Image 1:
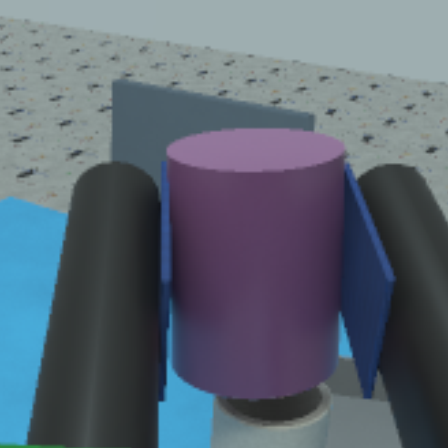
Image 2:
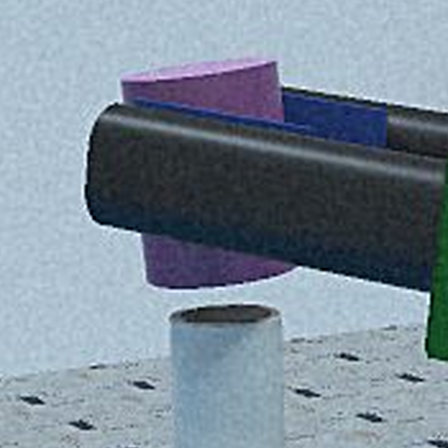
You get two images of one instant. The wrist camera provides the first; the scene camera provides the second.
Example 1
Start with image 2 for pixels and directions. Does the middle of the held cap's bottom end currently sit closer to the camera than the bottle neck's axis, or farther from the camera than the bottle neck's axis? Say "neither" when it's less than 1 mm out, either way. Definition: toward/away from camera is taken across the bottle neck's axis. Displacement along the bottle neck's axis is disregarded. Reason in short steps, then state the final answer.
Image 2: lower end at (223, 272), bottle neck at (225, 313)
Image 1: lower end at (254, 360), bottle neck at (273, 394)
Let g be the gap along the axis, d the offset away from image 2's camera, and s the offset to the right in image 2
s ≈ -0.1 mm
In image 2 it looks 6.4 mm out along the axis: 0.98 g + 0.19 d = 6.4
In image 1 it looks -3.2 mm across the axis (right is positive): 0.78 d + 0.62 s = -3.2
Solving: g = 7.3 mm, d = -4.0 mm
Answer: closer

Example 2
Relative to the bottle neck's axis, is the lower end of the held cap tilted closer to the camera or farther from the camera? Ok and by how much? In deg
0 degrees
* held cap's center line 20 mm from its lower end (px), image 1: (256, 231)
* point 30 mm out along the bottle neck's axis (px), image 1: (290, 212)
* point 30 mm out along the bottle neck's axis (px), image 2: (220, 124)
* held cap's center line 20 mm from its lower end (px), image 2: (208, 145)
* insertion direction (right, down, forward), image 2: [0.04, 0.98, 0.18]
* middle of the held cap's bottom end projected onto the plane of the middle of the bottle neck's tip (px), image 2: (225, 318)
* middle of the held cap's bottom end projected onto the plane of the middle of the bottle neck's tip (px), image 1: (251, 401)
